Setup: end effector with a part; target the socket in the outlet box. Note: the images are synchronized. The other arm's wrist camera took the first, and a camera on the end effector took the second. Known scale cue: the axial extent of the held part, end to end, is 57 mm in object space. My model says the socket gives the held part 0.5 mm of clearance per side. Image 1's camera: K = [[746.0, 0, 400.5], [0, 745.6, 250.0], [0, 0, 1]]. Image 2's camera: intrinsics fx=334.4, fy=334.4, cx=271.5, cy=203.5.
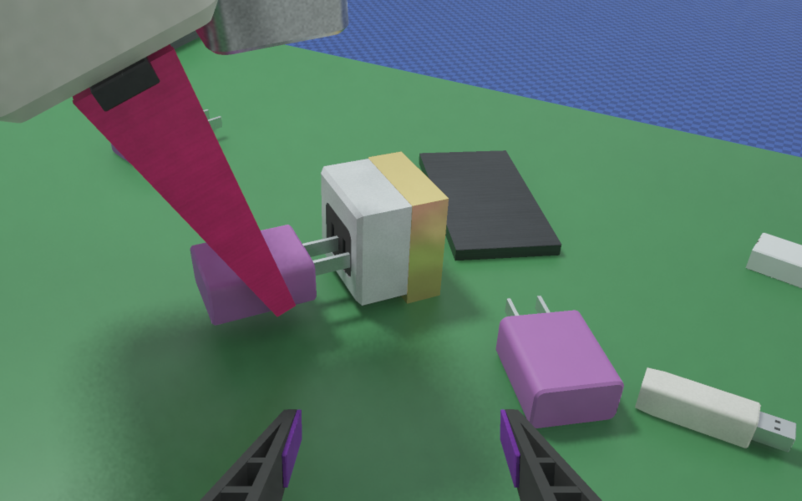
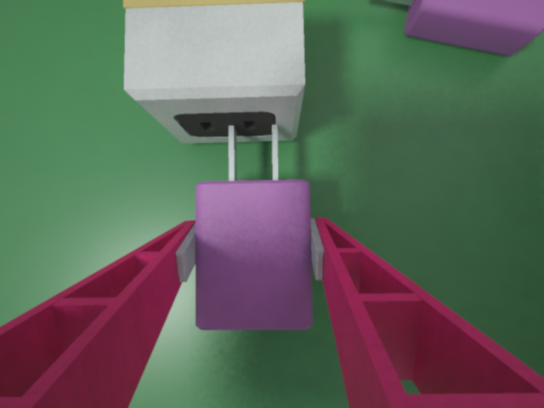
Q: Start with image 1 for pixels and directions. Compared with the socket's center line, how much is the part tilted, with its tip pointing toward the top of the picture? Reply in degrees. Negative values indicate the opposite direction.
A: 1

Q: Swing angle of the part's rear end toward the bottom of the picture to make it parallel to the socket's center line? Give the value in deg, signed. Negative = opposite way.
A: -1

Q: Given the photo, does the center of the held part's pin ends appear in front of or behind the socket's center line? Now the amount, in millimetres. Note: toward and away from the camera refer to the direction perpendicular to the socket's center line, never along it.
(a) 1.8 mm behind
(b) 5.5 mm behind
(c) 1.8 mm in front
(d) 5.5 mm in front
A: d

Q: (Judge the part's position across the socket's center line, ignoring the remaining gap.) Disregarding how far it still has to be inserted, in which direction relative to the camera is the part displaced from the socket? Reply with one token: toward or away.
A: toward

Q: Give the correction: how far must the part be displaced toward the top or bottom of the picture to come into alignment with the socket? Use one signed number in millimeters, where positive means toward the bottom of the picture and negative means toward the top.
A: -5.1 mm

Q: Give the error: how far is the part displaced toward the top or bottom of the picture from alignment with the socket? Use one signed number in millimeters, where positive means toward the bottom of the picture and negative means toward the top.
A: +5.1 mm

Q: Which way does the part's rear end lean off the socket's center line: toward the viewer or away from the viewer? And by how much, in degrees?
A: away, 1°
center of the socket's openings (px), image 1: [338, 239]
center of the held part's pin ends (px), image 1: [344, 251]
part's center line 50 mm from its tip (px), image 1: [220, 280]
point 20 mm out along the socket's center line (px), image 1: [291, 249]
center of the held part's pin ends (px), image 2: [253, 127]
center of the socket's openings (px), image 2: [228, 126]
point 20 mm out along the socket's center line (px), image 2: [229, 192]
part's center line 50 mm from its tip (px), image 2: [255, 295]
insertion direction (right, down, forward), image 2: [-0.02, -1.00, 0.09]
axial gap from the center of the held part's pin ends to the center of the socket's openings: 0.3 mm
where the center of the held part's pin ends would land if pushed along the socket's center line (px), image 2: [253, 126]
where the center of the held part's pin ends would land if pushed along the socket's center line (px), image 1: [344, 251]
